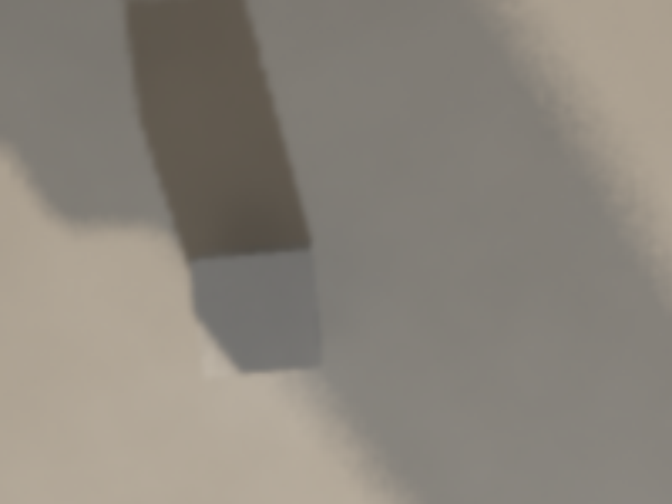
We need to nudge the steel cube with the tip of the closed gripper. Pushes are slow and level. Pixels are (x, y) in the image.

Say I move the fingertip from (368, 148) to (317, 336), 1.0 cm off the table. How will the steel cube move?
It slides, and turns clockwise by about 10° (seen from above).
